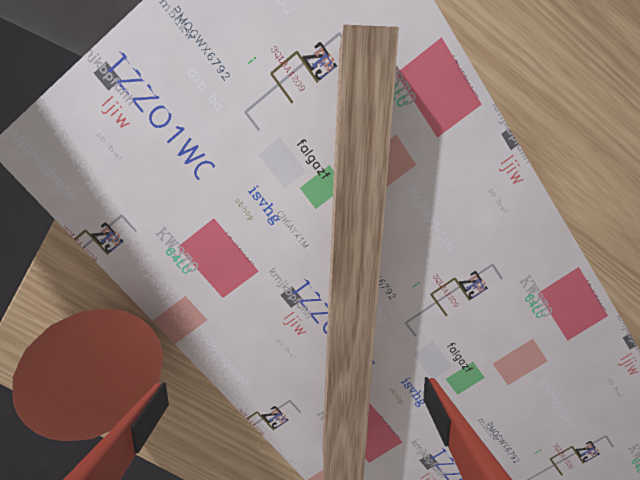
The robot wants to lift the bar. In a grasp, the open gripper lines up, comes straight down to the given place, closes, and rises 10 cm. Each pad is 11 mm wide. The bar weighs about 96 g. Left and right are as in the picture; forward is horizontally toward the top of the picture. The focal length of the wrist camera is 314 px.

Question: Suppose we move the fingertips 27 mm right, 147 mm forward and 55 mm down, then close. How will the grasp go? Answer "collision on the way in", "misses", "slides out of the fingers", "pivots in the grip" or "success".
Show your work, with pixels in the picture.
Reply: Open fingertips: (245, 42) and (464, 39)
Their height above the table: 13 mm
Way in: clear.
The fingers overlap it by 14 mm from their tips.
Width at the pads: 23 mm
Once gripped, the pads press on it head-on.
Weight: about 96 g
Center of mass: (352, 281), 120 mm horizontally from the middle of where it's gripped
The pads can hold that.
Answer: success

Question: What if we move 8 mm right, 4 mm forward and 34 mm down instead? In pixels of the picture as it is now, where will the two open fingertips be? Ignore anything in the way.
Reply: (212, 340) and (417, 336)

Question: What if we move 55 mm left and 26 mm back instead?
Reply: (44, 447) and (290, 441)
